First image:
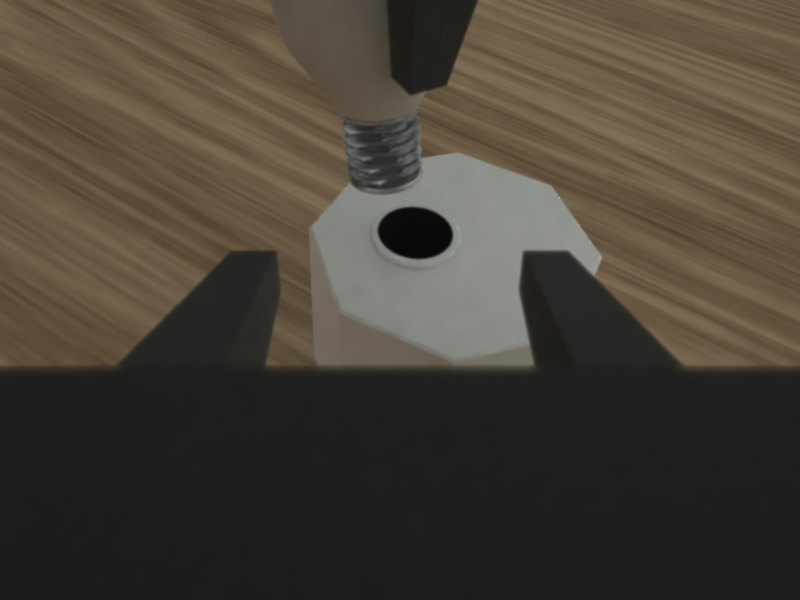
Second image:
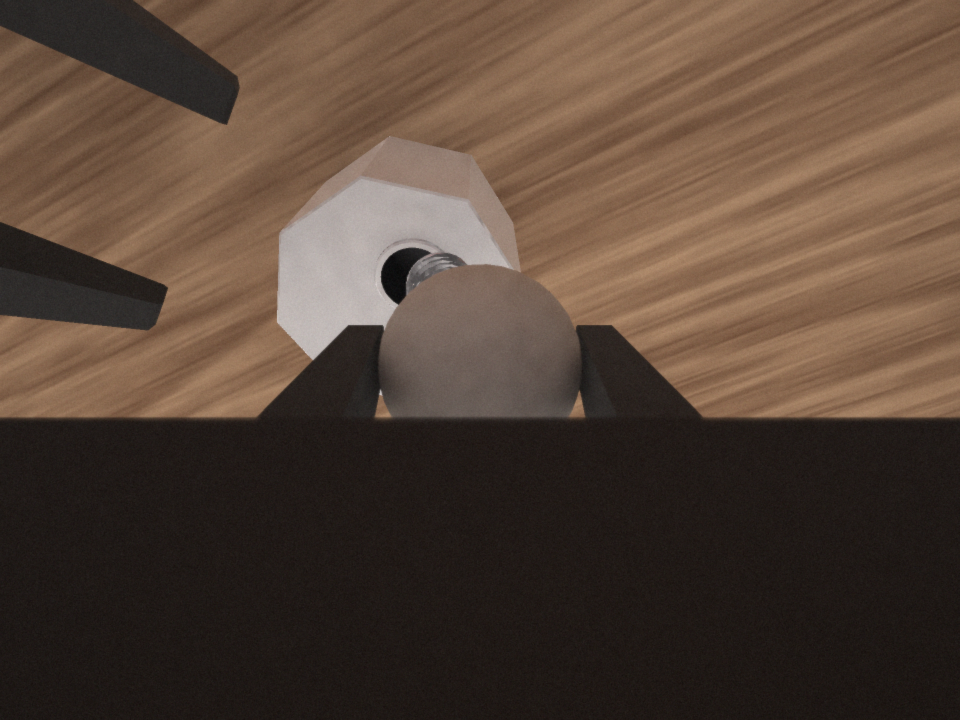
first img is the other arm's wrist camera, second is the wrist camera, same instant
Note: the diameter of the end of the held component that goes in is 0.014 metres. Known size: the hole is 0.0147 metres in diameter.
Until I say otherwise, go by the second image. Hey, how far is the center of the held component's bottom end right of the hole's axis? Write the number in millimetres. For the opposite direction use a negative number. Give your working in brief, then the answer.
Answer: Leading end at (439, 283), hole at (414, 279)
Gap along the axis ≈ 10.0 mm
Pushed straight in, it lands at (442, 264)
Its miss has a component of 24.3 px right
Scale that way ≈ 4.66 px/mm
Offset = 24.3 / 4.66 = 5.2 mm
So: 5.2
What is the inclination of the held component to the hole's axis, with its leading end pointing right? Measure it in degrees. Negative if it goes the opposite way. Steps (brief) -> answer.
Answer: Leading end at (439, 283)
30 mm back along its center line: (477, 360)
If it were straight, that would be at (427, 365)
The difference has a component of 47.8 px right
At about 6.51 px/mm, that's 47.8 / 6.51 = 7.3 mm
Its tail end leans asin(7.3 / 30) = 14° that way, so its leading end points left
So: -14
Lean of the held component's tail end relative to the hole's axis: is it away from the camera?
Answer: No
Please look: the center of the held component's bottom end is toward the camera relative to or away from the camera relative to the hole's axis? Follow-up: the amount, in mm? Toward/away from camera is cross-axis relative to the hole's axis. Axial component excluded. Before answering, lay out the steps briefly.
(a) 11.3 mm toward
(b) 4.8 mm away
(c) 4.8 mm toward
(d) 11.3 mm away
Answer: The second image: leading end at (439, 283), hole at (414, 279)
The first image: leading end at (386, 178), hole at (415, 232)
Let g be the gap along the axis, d the offset away from the second image's camera, and s the offset to the right in the second image
s ≈ 5.2 mm
In the second image it looks -0.5 mm out along the axis: 0.42 g + 0.91 d - 0.05 s = -0.5
In the first image it looks 9.2 mm out along the axis: 0.73 g + 0.27 d + 0.63 s = 9.2
Solving: g = 9.9 mm, d = -4.8 mm
So: c
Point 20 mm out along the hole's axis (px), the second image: (403, 323)
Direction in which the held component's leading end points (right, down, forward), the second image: [-0.25, -0.51, 0.82]
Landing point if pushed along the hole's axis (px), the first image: (383, 218)
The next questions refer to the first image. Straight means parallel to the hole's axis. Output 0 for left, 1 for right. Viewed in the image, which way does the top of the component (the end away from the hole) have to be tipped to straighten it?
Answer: 1
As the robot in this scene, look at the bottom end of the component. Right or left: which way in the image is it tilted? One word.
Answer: right
